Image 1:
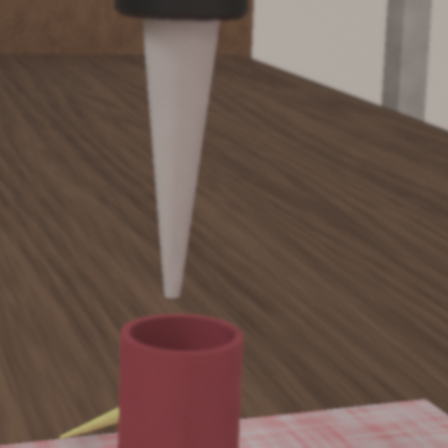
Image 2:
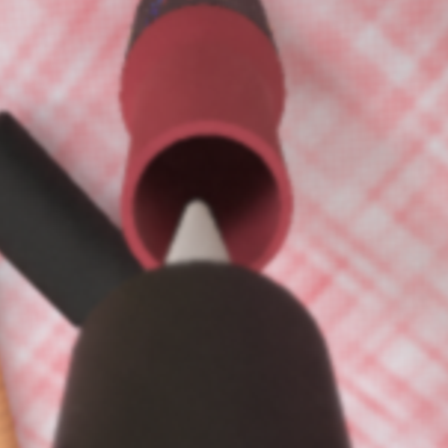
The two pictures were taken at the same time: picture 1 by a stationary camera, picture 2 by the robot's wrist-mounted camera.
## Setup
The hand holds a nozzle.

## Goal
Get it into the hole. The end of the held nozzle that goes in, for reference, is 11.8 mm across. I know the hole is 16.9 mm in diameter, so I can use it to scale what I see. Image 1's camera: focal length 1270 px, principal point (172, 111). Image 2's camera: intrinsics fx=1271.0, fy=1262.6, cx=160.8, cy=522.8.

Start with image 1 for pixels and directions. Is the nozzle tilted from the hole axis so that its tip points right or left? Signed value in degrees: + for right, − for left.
0

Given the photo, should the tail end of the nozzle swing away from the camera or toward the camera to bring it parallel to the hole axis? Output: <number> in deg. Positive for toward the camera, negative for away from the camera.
0

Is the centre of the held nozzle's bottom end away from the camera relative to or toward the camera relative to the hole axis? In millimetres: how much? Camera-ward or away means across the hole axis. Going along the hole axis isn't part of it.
Toward, 0.2 mm

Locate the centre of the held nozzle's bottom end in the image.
(172, 295)

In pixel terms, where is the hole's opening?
(182, 333)

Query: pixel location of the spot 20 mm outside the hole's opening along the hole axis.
(186, 210)

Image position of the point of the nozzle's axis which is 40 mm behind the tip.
(180, 43)

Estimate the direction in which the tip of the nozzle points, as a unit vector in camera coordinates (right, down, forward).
[-0.03, 0.99, 0.15]

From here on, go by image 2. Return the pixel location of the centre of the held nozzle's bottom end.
(197, 213)

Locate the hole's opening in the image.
(206, 209)

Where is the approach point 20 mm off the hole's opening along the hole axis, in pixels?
(208, 268)

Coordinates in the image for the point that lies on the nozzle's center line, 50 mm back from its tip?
(200, 414)

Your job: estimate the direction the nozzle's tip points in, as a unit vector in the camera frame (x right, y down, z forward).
[0.02, -0.51, 0.86]

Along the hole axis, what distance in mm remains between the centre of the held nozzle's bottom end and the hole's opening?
6.1 mm

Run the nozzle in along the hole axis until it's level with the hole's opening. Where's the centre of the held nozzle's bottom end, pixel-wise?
(197, 196)

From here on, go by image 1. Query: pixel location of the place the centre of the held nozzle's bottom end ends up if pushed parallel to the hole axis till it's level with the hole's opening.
(170, 333)

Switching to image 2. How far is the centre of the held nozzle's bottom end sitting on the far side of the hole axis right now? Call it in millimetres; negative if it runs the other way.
-1.5

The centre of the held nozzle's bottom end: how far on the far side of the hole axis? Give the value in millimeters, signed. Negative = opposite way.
-1.5
